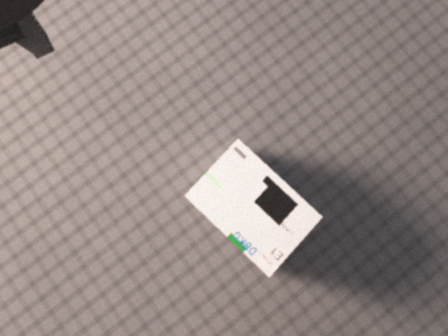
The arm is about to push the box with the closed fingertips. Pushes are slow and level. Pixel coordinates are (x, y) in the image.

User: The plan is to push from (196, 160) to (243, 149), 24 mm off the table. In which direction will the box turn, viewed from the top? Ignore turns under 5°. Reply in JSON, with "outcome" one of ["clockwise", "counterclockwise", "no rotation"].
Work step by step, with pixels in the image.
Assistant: In the image, it goes mostly right.
The center of mass is at (253, 207).
The push's line passes above the center of mass.
Pushing right, above the center of mass, turns it clockwise.
Answer: {"outcome": "clockwise"}
